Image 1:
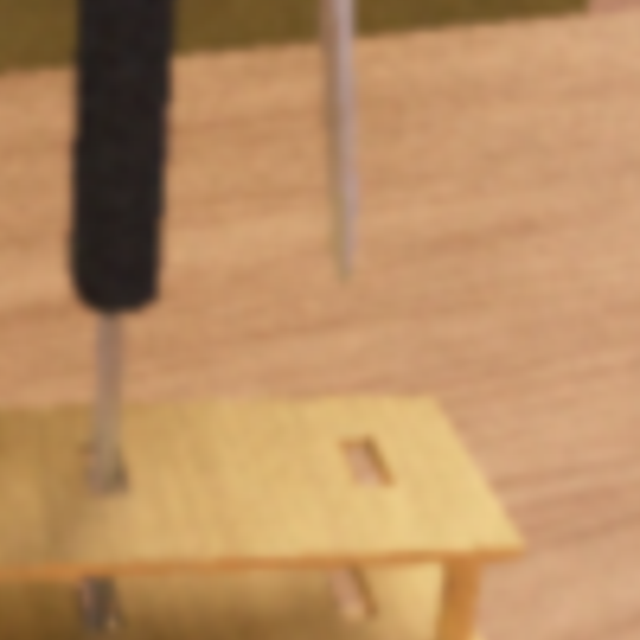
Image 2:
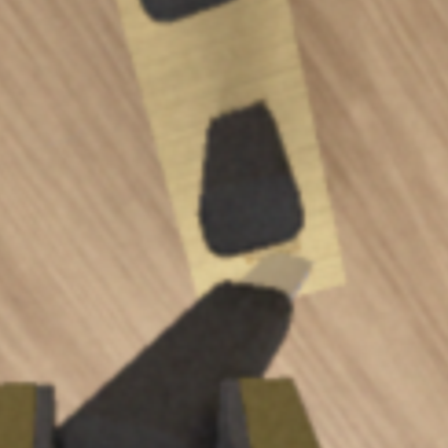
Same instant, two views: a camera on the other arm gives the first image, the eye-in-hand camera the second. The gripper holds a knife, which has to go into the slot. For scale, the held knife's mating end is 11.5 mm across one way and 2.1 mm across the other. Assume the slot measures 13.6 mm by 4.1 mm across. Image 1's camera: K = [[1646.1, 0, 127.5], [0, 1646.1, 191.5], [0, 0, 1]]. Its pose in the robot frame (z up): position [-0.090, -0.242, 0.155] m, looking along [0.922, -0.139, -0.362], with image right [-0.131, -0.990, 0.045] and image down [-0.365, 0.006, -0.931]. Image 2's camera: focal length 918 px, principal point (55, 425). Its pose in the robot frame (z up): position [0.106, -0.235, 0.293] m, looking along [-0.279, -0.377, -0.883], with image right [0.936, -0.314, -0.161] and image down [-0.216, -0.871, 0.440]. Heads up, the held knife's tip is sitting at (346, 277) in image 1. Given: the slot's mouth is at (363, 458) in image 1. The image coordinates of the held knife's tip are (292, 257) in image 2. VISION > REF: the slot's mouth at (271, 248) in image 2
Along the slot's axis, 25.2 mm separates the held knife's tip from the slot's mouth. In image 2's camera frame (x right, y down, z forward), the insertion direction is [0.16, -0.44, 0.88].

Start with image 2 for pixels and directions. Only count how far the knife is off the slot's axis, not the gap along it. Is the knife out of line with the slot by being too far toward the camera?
Yes

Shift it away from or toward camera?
Away

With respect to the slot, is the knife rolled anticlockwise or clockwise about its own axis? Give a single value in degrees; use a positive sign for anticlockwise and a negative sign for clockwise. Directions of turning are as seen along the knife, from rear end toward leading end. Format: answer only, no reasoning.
-22.0

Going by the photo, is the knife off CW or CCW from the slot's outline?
It's off 22.0° CW.

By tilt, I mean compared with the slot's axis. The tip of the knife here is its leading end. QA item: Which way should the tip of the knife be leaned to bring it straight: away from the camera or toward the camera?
The tip should be leaned 9.4° toward the camera.

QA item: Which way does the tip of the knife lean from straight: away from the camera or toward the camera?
The tip leans 9.4° away from the camera.

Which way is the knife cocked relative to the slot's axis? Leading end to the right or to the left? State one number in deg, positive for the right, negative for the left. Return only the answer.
9.1

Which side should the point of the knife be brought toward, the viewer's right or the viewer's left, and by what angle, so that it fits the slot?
The viewer's left, 9.1°

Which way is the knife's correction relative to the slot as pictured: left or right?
Left

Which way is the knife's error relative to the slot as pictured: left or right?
Right
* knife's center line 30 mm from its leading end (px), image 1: (338, 81)
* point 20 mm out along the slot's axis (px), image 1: (377, 328)
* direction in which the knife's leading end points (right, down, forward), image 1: [0.10, 0.85, 0.52]
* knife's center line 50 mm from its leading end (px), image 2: (260, 296)
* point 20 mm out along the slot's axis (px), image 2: (274, 269)
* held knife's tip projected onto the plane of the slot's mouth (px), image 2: (286, 231)
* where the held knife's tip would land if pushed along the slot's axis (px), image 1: (329, 441)
